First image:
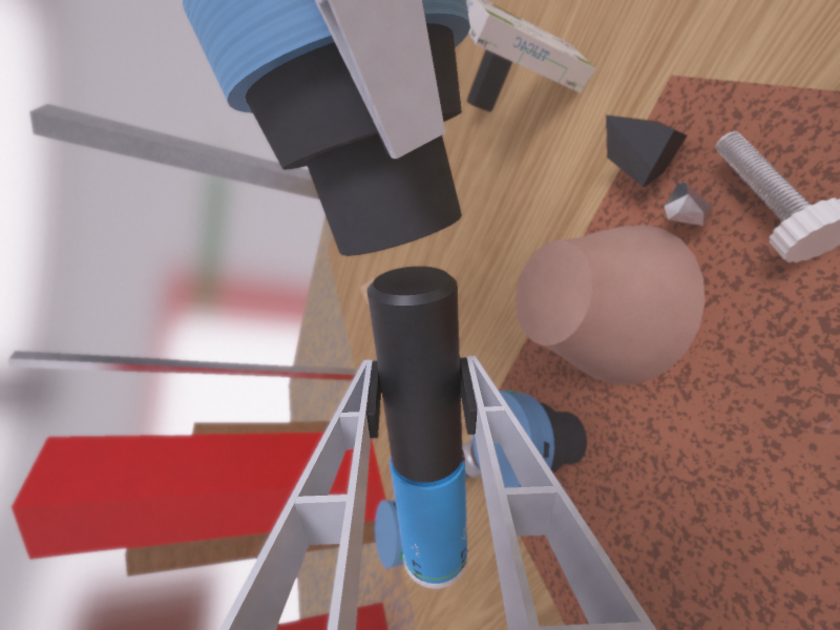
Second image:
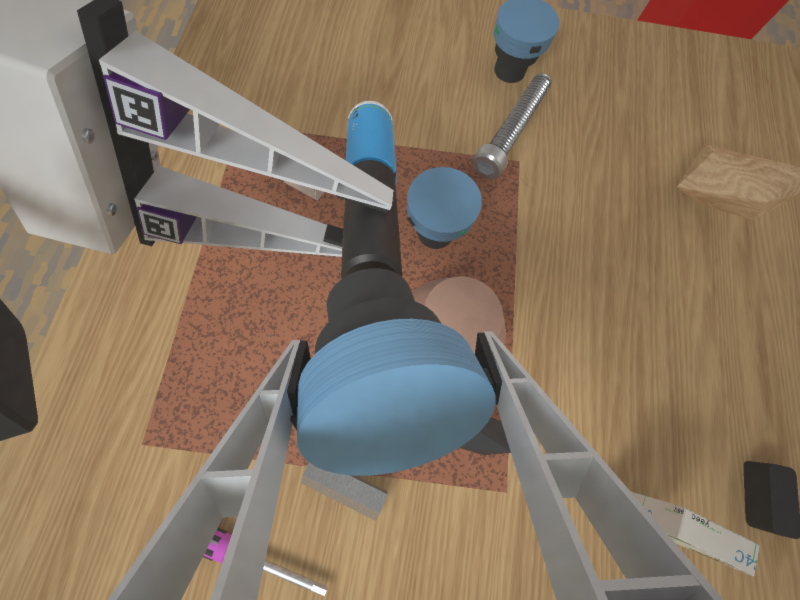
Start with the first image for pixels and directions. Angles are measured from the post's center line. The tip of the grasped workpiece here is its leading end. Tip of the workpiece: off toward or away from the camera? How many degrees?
Toward, 6°
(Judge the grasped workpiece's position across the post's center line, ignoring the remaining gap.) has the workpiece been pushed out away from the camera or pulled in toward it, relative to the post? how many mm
pulled in toward the camera, 1 mm
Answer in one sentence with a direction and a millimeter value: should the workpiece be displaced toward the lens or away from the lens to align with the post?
It should be displaced 1 mm away from the lens.
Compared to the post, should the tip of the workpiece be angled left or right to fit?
Left.
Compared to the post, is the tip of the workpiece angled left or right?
Right.
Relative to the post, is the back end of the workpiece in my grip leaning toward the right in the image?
No
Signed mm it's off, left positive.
2 mm
